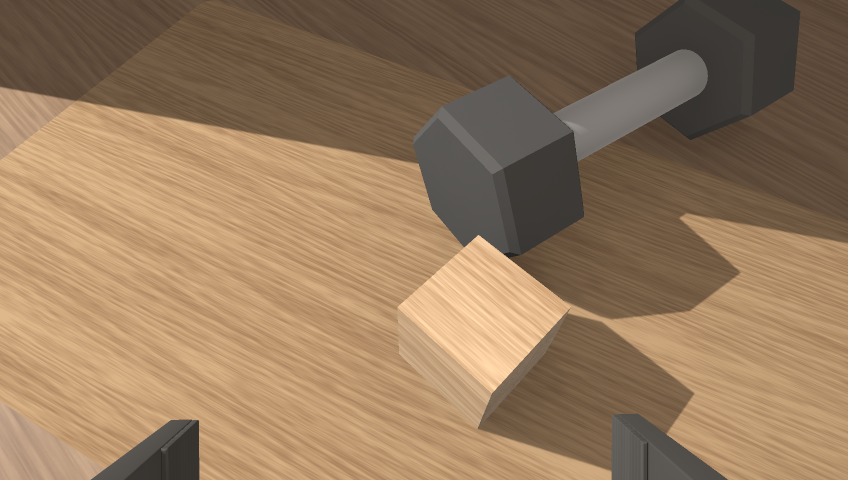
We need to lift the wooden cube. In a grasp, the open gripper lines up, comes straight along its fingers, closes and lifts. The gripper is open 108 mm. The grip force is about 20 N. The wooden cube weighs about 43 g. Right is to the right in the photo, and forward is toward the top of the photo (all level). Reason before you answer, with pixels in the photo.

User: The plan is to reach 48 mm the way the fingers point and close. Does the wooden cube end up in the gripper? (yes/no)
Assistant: Open fingertips: (252, 401) and (559, 397)
Their height above the table: 15 mm
Way in: clear.
The fingers overlap it by 25 mm from their tips.
They meet a corner or a slope.
That's too steep for friction to hold.
Answer: no
